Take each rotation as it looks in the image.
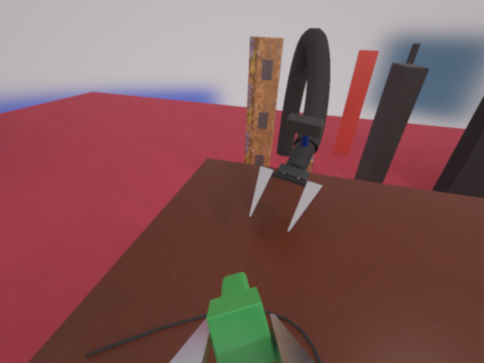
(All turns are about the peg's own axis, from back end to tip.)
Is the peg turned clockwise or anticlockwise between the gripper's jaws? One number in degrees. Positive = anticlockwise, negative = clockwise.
14.6

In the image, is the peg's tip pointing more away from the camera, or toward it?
away

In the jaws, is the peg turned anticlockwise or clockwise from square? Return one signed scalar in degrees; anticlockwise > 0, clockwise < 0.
14.6
